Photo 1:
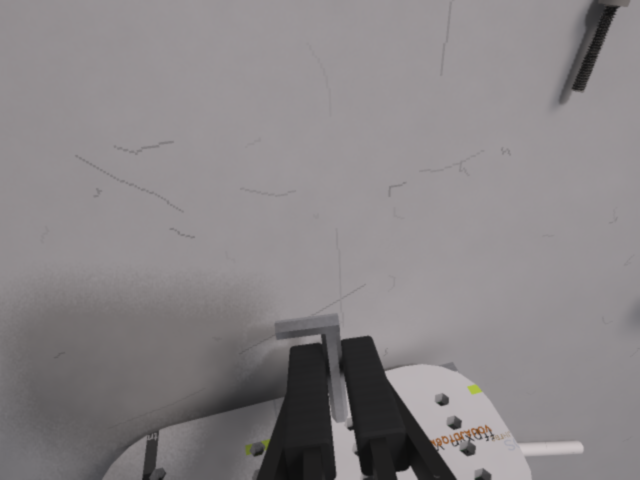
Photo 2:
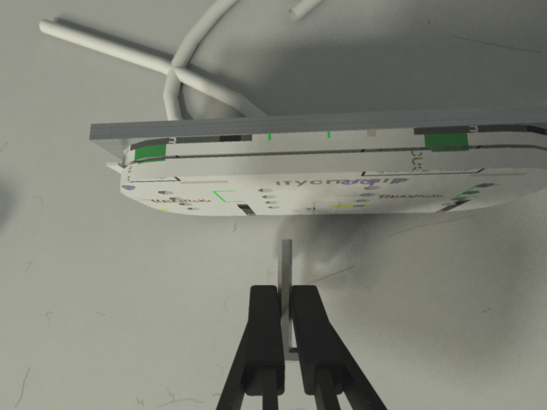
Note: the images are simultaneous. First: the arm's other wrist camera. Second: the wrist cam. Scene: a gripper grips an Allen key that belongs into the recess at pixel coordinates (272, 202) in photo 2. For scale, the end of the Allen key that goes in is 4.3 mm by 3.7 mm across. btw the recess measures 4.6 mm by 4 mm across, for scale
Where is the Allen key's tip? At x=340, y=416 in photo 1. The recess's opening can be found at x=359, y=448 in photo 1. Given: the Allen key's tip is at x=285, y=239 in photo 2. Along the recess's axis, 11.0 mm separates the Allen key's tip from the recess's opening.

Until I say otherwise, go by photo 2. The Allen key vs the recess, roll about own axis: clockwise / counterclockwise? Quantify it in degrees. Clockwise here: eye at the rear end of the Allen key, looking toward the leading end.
clockwise, 8 degrees
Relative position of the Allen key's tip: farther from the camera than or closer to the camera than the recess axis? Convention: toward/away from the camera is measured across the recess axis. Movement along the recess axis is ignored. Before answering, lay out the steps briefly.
Photo 2: leading end at x=285, y=239, recess at x=272, y=202
Photo 1: leading end at x=340, y=416, recess at x=359, y=448
Let g be the gap along the axis, d the offset away from photo 2's camera, and s the offset to the right in photo 2
s ≈ 4.0 mm
In photo 2 it looks 11.4 mm out along the axis: 0.98 g + 0.21 d = 11.4
In photo 1 it looks 7.9 mm out along the axis: 0.5 g + 0.86 d - 0.1 s = 7.9
Solving: g = 10.9 mm, d = 3.3 mm
Answer: farther
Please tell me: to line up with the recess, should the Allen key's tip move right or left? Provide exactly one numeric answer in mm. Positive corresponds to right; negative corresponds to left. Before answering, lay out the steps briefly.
Leading end at x=285, y=239, recess at x=272, y=202
Gap along the axis ≈ 11.0 mm
Pushed straight in, it lands at x=284, y=204
Its miss has a component of 12.8 px right
Scale that way ≈ 3.21 px/mm
Offset = 12.8 / 3.21 = 4.0 mm
Answer: -4.0
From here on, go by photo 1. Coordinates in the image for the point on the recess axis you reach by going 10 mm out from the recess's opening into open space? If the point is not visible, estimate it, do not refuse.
x=357, y=427
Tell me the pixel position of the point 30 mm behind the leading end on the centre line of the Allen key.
x=330, y=335
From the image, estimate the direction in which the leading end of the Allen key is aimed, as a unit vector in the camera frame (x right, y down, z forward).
[0.10, 0.83, 0.55]
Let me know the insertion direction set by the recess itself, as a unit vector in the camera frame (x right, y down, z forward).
[0.11, 0.82, 0.56]
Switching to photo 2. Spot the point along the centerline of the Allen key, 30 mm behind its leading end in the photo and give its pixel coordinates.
x=284, y=341
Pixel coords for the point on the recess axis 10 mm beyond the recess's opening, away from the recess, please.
x=272, y=235
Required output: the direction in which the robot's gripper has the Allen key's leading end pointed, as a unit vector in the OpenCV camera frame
[0.01, -0.98, 0.19]
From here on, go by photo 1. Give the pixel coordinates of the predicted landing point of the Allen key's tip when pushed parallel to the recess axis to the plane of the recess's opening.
x=343, y=440
